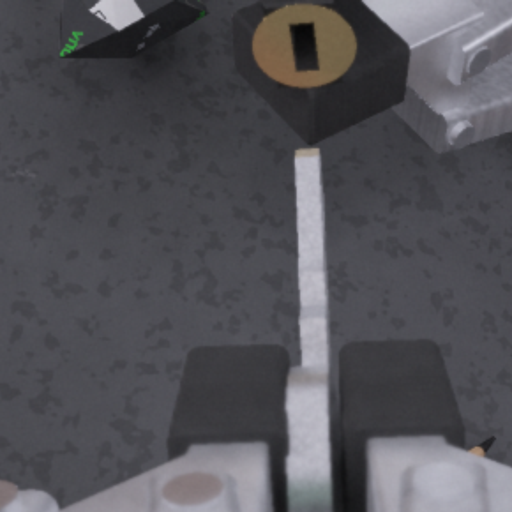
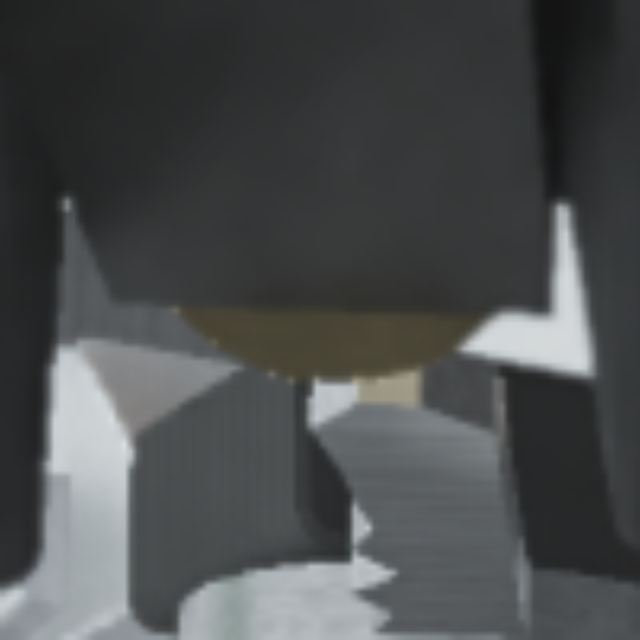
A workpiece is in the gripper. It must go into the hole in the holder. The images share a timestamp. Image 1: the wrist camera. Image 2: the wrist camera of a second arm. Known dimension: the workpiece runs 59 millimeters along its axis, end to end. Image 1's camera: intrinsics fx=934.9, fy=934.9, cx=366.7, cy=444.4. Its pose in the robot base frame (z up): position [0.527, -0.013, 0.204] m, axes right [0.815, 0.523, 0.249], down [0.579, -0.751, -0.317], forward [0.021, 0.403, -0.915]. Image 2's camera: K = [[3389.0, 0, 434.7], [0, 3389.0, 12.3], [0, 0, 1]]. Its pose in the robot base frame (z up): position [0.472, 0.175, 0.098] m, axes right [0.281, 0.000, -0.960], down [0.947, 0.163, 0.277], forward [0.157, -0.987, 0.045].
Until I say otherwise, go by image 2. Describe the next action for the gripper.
It's lined up and straight, so guide it straight in.
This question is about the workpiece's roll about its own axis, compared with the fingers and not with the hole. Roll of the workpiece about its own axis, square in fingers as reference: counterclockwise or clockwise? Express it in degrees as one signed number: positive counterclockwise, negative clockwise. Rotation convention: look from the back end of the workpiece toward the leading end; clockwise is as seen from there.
5
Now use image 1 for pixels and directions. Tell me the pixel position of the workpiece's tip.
x=308, y=155
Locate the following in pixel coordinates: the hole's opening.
x=304, y=47
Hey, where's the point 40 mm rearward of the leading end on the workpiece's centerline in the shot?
x=320, y=455
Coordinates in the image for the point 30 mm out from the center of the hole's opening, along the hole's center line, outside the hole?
x=311, y=237
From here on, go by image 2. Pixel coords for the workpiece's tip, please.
x=389, y=367
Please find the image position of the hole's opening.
x=344, y=180
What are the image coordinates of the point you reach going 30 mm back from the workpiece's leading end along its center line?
x=441, y=593
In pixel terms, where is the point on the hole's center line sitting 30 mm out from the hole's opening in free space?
x=411, y=471
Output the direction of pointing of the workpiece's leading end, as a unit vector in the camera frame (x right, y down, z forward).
[-0.06, -0.43, -0.90]
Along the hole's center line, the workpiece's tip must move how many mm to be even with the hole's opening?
17.8 mm
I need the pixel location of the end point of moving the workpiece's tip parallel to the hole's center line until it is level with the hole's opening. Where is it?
x=347, y=180
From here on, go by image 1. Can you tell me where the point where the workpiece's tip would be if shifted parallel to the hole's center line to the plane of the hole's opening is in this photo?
x=304, y=48
